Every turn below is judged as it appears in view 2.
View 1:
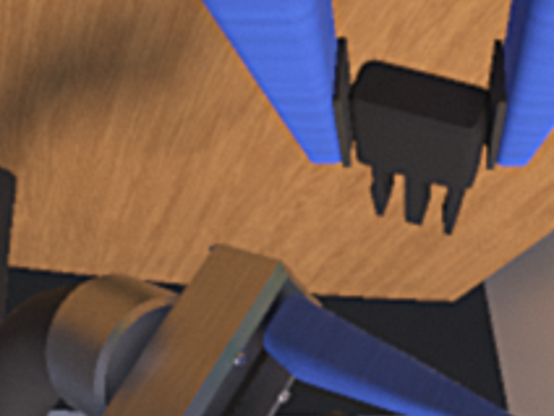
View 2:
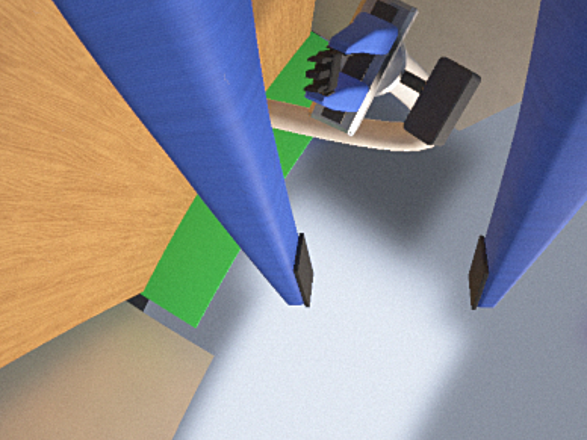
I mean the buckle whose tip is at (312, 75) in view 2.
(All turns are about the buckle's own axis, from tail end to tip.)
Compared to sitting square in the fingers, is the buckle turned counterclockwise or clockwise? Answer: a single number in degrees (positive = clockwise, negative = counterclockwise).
-16
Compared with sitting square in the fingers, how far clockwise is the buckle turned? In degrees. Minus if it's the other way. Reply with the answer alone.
-16
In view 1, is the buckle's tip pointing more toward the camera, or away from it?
Away
